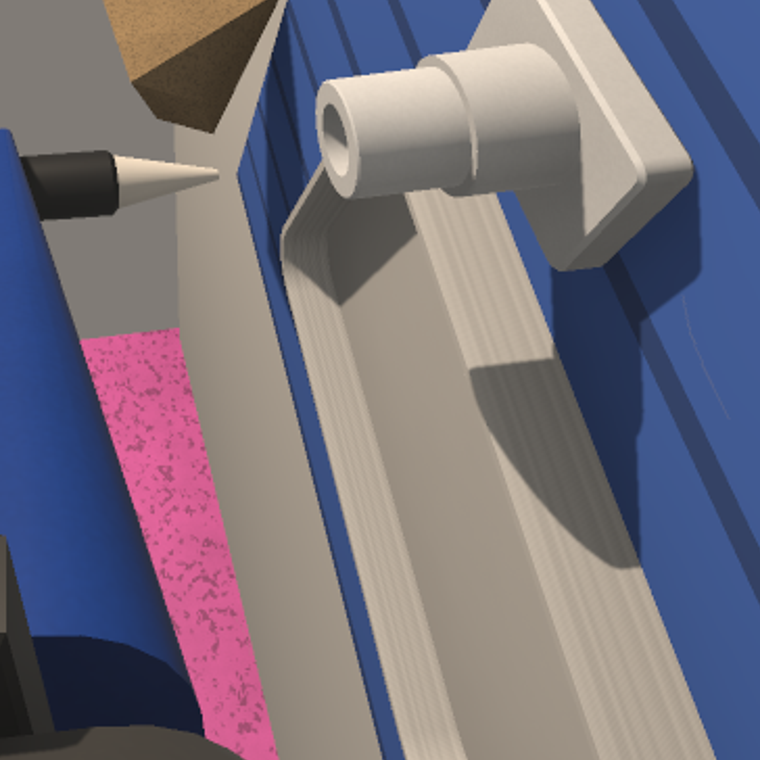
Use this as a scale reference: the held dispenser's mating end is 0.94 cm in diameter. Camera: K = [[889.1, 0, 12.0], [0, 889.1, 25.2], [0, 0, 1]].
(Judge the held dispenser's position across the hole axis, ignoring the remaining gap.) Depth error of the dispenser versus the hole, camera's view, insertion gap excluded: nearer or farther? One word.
nearer
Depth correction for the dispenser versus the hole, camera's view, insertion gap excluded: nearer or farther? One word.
farther
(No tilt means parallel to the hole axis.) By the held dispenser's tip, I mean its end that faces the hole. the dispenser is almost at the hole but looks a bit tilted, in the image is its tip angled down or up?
its tip is angled down.
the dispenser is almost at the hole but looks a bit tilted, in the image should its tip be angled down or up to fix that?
its tip should be angled up.
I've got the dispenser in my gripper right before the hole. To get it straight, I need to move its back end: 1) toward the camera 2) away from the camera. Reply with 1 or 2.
2
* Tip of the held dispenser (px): [217, 174]
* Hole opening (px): [335, 139]
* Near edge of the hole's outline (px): [346, 137]
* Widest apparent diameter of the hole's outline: 74 px
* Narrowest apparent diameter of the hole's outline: 22 px
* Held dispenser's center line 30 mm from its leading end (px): [49, 187]
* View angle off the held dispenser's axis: 77°
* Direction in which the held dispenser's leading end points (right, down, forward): [1.00, -0.07, 0.02]
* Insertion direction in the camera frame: [0.99, -0.13, -0.03]
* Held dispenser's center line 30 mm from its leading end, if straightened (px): [50, 196]
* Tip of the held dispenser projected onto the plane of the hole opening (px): [347, 157]
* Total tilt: 5°
